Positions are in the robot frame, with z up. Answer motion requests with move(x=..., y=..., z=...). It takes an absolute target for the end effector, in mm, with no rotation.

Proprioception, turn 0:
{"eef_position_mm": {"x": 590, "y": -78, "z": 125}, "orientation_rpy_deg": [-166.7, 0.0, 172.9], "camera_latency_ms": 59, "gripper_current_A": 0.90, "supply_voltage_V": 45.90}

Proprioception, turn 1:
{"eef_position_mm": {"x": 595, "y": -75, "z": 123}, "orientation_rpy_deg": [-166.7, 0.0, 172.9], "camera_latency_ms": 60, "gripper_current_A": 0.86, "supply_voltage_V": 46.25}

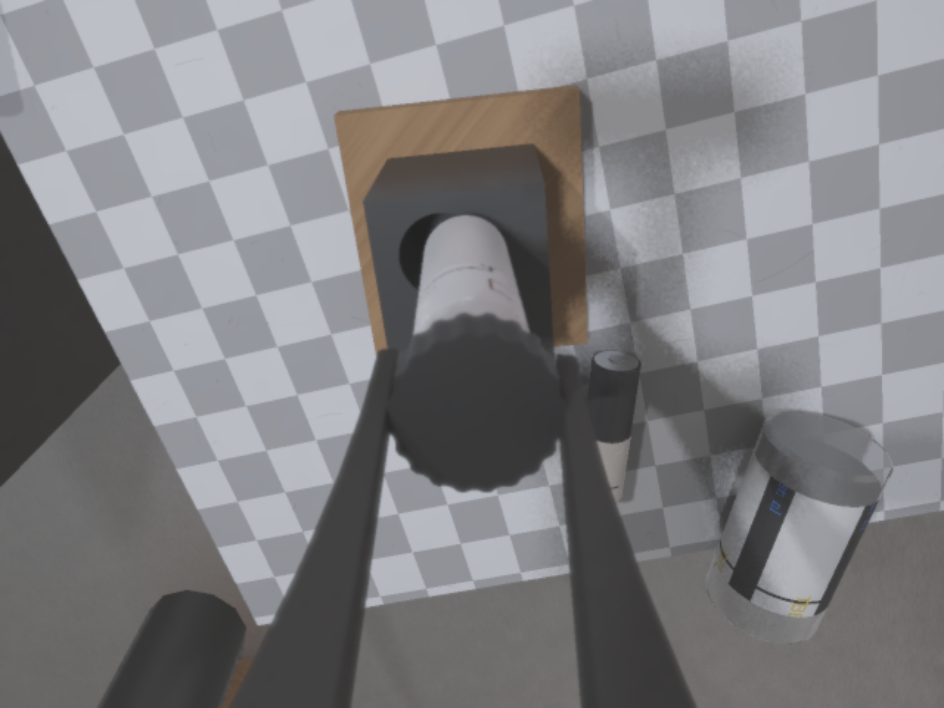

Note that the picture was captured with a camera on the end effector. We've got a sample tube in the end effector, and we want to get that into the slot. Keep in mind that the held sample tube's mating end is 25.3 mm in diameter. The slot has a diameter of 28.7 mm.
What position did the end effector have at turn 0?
{"x": 590, "y": -78, "z": 125}
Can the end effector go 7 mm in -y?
move(x=595, y=-82, z=123)
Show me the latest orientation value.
[-166.7, 0.0, 172.9]
